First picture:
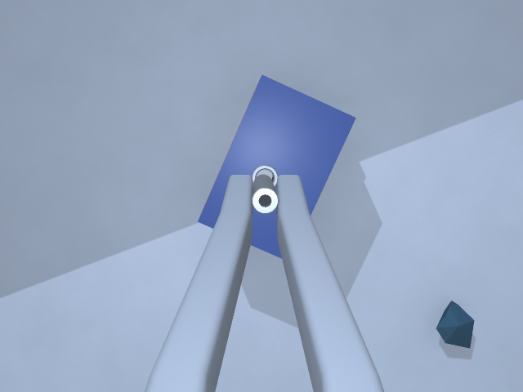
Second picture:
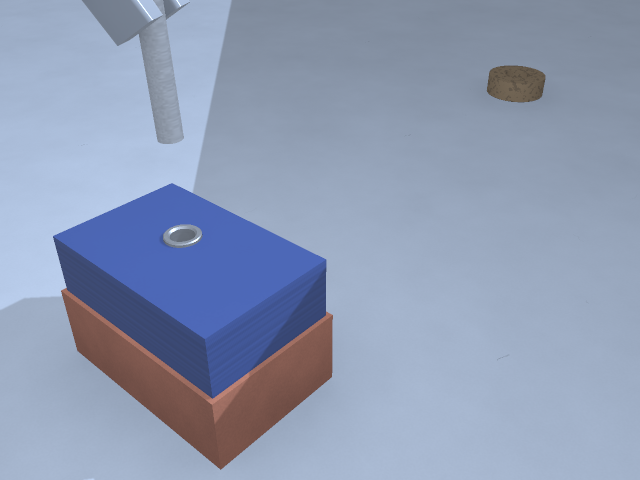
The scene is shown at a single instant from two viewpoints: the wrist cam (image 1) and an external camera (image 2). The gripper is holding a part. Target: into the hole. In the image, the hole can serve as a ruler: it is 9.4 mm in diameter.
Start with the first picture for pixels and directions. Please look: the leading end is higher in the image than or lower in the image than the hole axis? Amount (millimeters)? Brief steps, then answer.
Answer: Leading end at (263, 184), hole at (264, 178)
Gap along the axis ≈ 37.6 mm
Pushed straight in, it lands at (262, 178)
Its miss has a component of 0.2 px down in the image
Scale that way ≈ 1.85 px/mm
Offset = 0.2 / 1.85 = 0.1 mm
Answer: Lower, 0.1 mm

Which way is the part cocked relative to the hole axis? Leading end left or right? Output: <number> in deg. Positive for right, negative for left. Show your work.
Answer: Leading end at (263, 184)
50 mm back along its center line: (264, 198)
If it were straight, that would be at (263, 195)
The difference has a component of 1.1 px right
At about 2.9 px/mm, that's 1.1 / 2.9 = 0.4 mm
Its back end leans asin(0.4 / 50) = 0° that way
Answer: 0

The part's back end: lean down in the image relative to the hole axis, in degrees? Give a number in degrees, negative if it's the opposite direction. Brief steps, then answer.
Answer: Leading end at (263, 184)
50 mm back along its center line: (264, 198)
If it were straight, that would be at (263, 195)
The difference has a component of 3.2 px down in the image
At about 2.88 px/mm, that's 3.2 / 2.88 = 1.1 mm
Its back end leans asin(1.1 / 50) = 1° that way, so its leading end points up in the image
Answer: 1

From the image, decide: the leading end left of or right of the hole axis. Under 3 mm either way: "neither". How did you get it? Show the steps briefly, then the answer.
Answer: Leading end at (263, 184), hole at (264, 178)
Gap along the axis ≈ 37.6 mm
Pushed straight in, it lands at (262, 178)
Its miss has a component of 2.2 px left
Scale that way ≈ 1.85 px/mm
Offset = 2.2 / 1.85 = 1.2 mm
Answer: neither

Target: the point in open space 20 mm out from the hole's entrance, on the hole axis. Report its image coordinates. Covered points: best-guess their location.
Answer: (265, 181)

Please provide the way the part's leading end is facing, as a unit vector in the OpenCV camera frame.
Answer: [-0.01, -0.13, 0.99]

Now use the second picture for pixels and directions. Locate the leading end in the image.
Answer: (170, 138)

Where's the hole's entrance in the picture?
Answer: (182, 233)

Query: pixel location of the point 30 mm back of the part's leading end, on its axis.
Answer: (156, 50)

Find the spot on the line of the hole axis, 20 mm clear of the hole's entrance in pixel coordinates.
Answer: (175, 186)

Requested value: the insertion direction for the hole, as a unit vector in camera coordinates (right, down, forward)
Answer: [0.00, 0.84, 0.55]

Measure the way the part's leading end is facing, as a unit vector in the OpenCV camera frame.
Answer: [0.03, 0.84, 0.55]

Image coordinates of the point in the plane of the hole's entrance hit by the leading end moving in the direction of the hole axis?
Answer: (183, 232)
